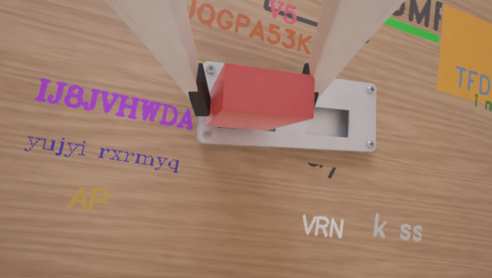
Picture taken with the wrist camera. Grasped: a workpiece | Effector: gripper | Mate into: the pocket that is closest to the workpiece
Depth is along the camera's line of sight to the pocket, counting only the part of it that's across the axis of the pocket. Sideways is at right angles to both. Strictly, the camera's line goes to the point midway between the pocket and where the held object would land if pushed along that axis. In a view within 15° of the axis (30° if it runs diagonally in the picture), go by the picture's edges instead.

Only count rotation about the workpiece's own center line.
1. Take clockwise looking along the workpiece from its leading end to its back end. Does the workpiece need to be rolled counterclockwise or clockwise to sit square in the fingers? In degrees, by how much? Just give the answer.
clockwise, 3 degrees

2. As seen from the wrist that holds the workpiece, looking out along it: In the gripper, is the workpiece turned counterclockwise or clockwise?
clockwise

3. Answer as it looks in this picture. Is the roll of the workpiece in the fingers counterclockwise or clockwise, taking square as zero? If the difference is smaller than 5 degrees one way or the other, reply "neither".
neither
